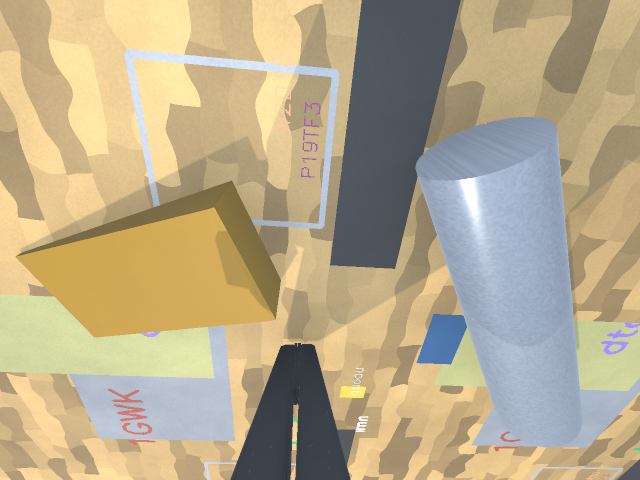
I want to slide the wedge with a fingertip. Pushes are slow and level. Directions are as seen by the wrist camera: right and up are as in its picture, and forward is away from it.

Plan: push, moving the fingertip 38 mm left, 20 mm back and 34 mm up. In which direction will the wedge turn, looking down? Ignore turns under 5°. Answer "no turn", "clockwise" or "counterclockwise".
no turn

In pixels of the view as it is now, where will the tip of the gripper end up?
(201, 285)

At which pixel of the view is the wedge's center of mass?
(174, 270)

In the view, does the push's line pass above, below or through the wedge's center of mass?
Through it
